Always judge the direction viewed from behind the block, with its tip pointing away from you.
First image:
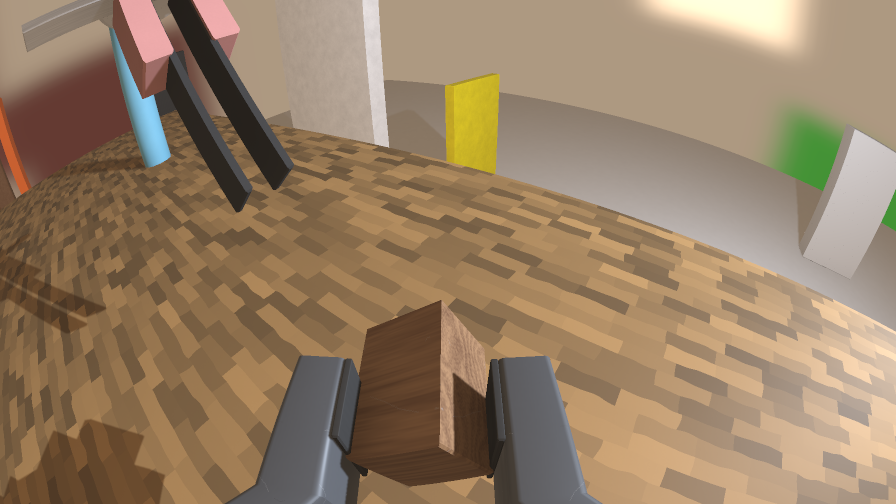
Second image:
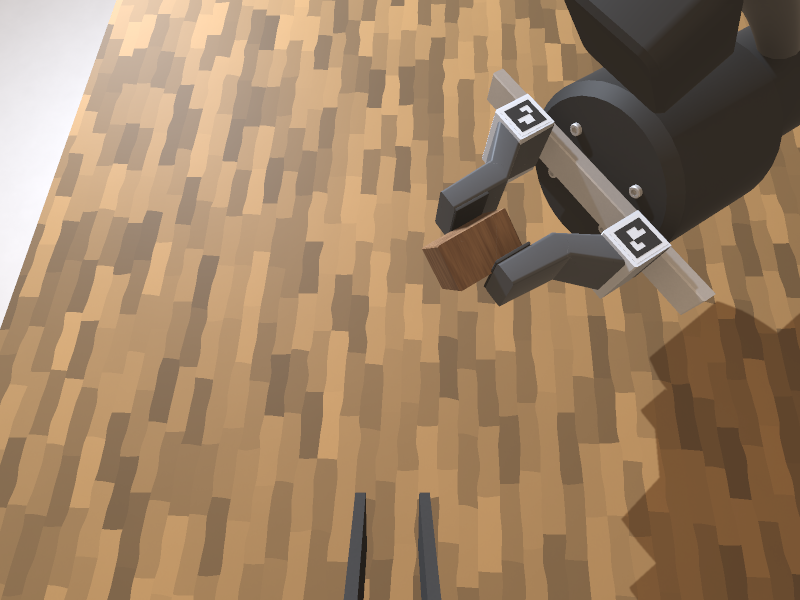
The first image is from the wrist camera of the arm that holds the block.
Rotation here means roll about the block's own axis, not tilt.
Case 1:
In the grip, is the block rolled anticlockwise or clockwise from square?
Anticlockwise

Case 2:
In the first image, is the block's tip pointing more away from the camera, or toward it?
Away
